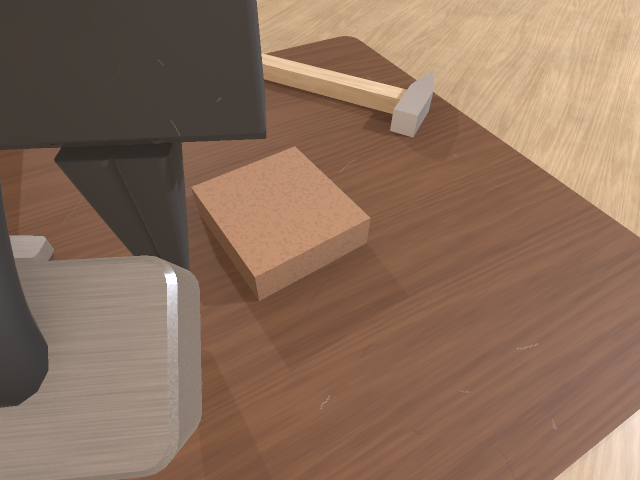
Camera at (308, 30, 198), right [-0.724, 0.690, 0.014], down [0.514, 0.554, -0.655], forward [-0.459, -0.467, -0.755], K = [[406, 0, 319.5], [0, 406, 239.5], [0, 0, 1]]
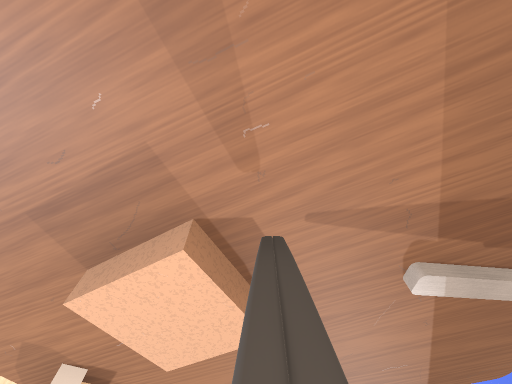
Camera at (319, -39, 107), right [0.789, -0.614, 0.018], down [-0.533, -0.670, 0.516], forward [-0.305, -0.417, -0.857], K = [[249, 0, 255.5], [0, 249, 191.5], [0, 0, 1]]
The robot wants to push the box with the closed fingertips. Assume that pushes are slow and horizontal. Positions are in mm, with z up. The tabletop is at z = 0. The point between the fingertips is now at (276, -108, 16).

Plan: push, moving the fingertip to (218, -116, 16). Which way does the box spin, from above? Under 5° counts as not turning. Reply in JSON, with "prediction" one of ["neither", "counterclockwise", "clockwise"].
{"prediction": "neither"}
